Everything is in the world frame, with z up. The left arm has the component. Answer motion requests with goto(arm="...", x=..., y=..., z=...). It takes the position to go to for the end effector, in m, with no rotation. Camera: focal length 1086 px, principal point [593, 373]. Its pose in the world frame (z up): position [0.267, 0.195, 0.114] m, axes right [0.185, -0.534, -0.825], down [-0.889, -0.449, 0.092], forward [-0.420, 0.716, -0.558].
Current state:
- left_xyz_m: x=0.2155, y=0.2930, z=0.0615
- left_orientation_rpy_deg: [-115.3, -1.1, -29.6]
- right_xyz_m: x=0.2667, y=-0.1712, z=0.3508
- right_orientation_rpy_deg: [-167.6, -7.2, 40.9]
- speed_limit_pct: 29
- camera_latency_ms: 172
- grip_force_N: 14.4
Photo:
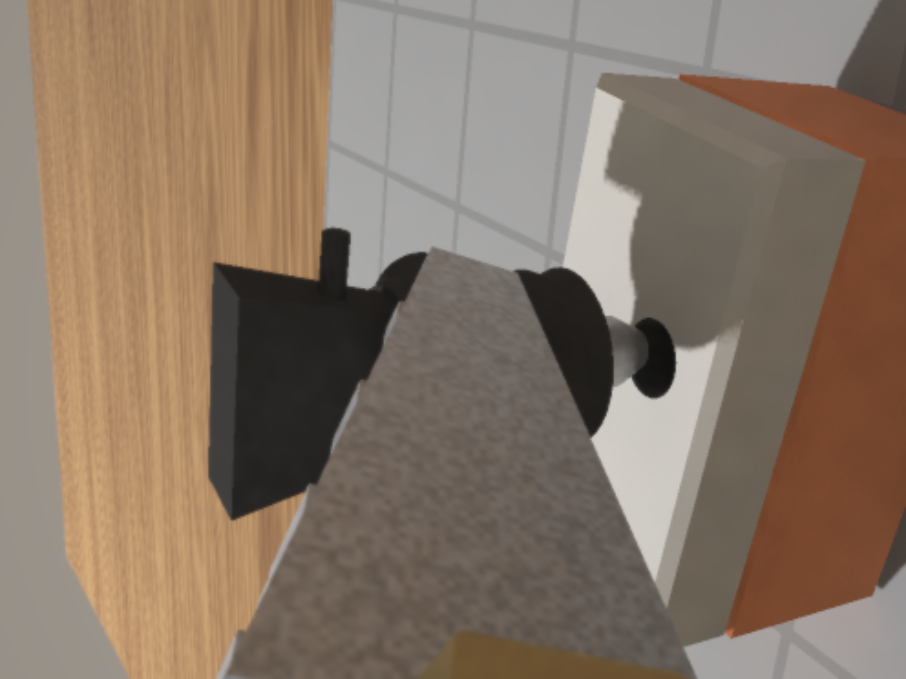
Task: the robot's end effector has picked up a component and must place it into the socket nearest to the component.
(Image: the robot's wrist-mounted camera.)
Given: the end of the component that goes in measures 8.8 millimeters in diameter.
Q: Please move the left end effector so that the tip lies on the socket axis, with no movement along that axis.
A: goto(arm="left", x=0.2154, y=0.2903, z=0.0615)
